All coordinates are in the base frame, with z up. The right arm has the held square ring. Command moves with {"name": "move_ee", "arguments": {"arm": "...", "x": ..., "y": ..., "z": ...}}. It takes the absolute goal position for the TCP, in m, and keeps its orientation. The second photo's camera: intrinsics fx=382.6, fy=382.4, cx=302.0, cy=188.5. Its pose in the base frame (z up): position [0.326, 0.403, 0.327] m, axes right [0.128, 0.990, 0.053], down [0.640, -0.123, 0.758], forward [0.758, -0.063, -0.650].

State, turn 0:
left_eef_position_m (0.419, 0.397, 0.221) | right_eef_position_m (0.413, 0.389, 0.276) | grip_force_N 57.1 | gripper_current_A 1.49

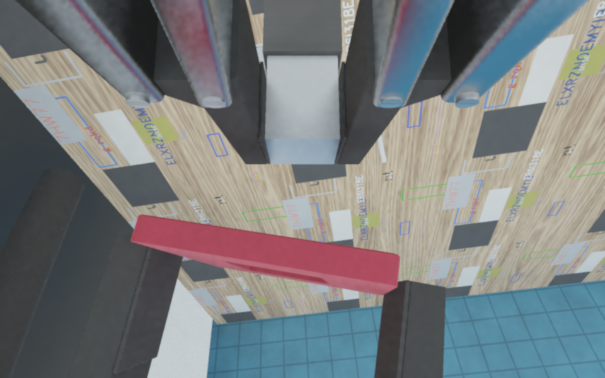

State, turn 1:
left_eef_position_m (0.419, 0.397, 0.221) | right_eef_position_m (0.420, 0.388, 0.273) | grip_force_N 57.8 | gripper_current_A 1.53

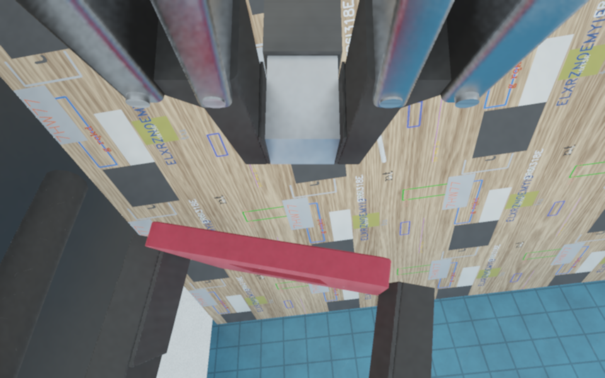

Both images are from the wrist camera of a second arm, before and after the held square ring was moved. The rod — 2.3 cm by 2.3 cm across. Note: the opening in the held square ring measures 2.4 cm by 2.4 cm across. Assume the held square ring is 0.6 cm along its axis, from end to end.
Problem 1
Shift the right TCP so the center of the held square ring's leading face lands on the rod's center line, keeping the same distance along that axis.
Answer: {"name": "move_ee", "arguments": {"arm": "right", "x": 0.430, "y": 0.392, "z": 0.269}}
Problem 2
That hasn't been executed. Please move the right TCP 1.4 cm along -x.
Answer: {"name": "move_ee", "arguments": {"arm": "right", "x": 0.406, "y": 0.388, "z": 0.273}}
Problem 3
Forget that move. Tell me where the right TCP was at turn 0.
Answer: (0.413, 0.389, 0.276)
